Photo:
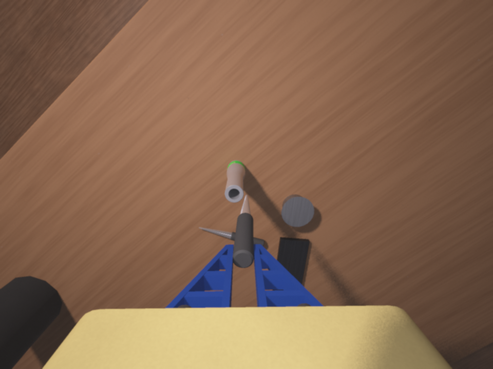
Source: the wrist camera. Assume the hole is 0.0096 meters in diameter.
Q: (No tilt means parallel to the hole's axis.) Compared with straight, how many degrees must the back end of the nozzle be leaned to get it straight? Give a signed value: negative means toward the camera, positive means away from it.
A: -1.8°
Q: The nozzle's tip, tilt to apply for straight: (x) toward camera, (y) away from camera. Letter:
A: y
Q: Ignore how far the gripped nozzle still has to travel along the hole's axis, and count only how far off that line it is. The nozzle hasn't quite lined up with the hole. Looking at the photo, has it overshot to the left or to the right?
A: It has overshot to the right.
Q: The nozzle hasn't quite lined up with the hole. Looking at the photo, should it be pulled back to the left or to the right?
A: It should be pulled back to the left.
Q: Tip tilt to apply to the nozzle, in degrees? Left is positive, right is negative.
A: +2.3°
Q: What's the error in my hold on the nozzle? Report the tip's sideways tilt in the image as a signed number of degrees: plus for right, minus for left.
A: 2.3°
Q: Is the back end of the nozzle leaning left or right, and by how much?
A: Left, 2.3°
